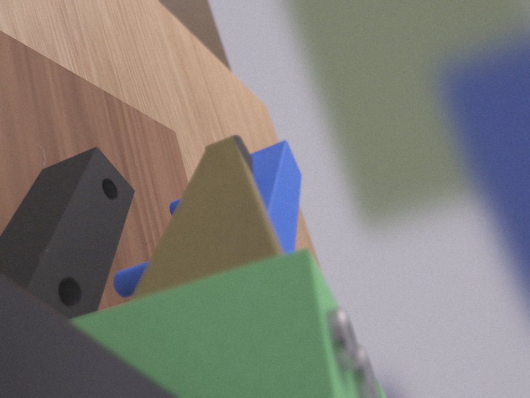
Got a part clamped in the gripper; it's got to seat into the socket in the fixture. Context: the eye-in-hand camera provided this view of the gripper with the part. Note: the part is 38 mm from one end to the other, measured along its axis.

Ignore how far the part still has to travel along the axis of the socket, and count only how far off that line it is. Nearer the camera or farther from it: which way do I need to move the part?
Nearer the camera.
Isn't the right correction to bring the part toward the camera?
Yes
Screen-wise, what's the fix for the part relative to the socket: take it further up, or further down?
Take it further up on the screen.
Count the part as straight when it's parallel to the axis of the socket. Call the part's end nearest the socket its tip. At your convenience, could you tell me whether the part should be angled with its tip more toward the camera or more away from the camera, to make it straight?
Toward
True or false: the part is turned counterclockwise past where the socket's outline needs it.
False
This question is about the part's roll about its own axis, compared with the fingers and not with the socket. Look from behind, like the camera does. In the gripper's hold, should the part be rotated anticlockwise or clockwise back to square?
It should be rotated anticlockwise by 18.6 degrees.
